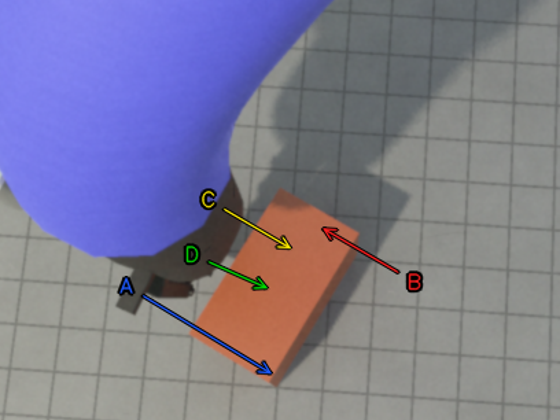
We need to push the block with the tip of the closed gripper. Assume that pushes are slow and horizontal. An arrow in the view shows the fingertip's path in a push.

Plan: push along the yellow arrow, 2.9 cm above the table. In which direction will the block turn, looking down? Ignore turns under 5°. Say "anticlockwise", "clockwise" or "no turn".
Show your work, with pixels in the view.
The push goes from [224, 209] to [289, 247].
In the view, it goes mostly right.
The center of mass is at [278, 291].
The push's line passes above the center of mass.
Pushing right, above the center of mass, turns it clockwise.
Answer: clockwise
